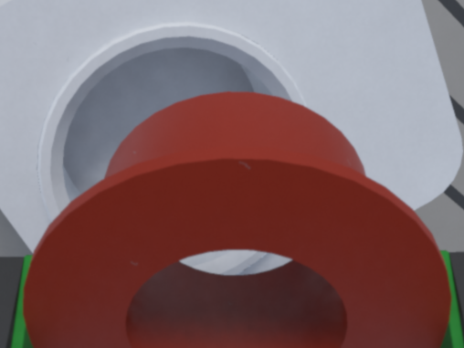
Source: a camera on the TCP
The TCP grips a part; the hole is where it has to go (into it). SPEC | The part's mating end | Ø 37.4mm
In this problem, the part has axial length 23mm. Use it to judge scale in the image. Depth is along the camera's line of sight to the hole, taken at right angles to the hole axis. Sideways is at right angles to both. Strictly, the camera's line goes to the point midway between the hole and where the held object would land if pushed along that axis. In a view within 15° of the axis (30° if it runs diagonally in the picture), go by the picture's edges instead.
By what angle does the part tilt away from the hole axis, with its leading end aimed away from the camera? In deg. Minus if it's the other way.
-8
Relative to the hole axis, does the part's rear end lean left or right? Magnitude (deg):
20° left
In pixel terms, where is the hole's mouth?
(182, 170)
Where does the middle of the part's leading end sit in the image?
(235, 208)
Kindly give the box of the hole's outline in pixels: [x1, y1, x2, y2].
[64, 51, 293, 273]
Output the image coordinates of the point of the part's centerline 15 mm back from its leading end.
(235, 284)
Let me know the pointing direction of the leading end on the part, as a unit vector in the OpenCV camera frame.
[0.00, -0.72, 0.69]
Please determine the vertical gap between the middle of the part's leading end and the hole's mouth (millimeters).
18.9
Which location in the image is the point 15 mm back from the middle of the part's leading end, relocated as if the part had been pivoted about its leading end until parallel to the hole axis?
(265, 255)
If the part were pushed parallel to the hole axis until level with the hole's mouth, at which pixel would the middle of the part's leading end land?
(205, 163)
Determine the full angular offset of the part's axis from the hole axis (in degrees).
22
